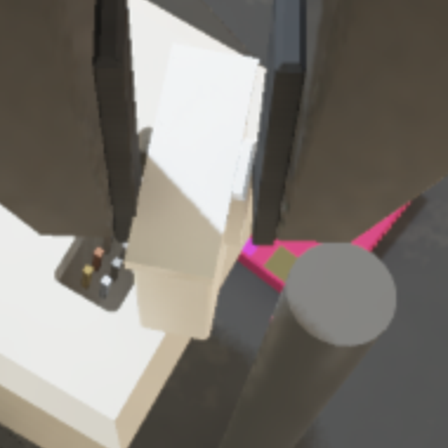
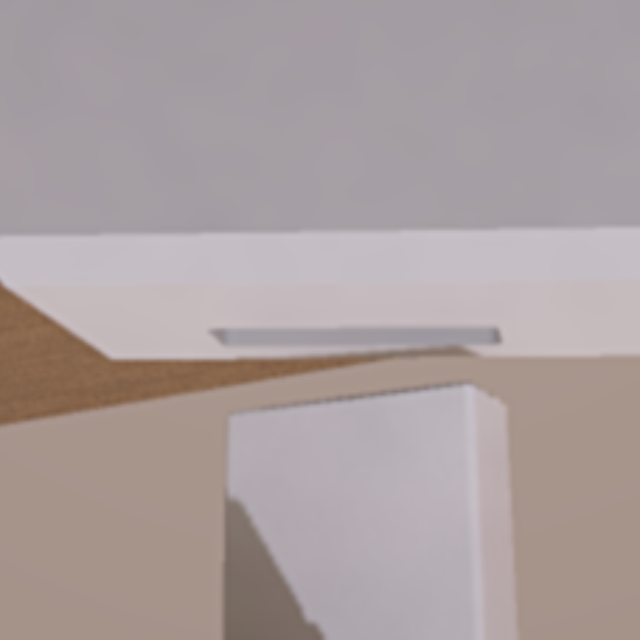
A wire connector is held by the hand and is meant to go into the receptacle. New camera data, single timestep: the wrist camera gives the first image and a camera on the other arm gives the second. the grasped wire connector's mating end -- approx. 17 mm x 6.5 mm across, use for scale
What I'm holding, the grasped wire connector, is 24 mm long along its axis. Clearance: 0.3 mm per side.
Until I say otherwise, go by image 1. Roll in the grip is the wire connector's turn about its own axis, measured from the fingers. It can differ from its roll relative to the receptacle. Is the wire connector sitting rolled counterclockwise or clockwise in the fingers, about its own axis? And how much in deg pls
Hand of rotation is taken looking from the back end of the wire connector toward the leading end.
clockwise, 10.1°
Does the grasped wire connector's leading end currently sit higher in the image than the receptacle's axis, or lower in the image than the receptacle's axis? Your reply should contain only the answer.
lower
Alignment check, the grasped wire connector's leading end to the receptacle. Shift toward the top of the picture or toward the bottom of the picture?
up
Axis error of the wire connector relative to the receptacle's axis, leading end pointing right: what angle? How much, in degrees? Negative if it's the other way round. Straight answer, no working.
4.9
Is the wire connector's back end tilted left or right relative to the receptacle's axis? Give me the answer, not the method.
left
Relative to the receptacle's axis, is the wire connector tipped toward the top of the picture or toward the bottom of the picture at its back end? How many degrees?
up, 5.0°
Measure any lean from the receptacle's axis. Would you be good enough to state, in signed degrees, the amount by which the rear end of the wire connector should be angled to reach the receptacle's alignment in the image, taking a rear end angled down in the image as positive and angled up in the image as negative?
+5.0°
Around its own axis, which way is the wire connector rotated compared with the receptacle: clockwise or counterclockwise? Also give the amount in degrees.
counterclockwise, 18.3°
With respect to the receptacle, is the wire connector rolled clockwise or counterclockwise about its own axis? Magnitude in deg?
counterclockwise, 18.3°
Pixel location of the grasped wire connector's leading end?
(191,246)
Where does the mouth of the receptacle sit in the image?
(130,218)
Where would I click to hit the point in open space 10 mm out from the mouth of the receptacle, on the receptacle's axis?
(136,194)
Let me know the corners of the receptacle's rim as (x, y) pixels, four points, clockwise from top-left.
(144,122), (208,159), (115,316), (49,278)
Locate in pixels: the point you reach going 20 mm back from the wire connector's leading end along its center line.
(192,175)
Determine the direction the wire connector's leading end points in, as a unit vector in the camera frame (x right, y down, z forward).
[0.00, 0.33, 0.94]
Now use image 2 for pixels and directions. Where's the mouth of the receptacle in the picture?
(356,337)
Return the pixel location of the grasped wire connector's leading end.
(365,407)
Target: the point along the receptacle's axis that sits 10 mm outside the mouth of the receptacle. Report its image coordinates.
(355,508)
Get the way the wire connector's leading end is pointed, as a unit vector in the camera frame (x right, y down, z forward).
[-0.01, -0.87, 0.48]
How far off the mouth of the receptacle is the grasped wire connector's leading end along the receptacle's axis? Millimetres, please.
3.4 mm
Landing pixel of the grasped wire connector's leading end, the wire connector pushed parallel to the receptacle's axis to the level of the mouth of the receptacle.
(365,353)
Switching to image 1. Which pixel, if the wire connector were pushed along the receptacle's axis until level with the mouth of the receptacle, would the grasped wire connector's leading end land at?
(188,253)
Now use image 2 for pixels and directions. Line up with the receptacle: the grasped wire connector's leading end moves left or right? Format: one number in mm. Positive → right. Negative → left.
-0.6
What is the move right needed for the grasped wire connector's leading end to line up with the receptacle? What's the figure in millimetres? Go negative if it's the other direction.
-0.6
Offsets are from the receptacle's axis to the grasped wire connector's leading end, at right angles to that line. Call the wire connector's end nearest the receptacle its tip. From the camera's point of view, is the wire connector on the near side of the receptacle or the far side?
The far side.
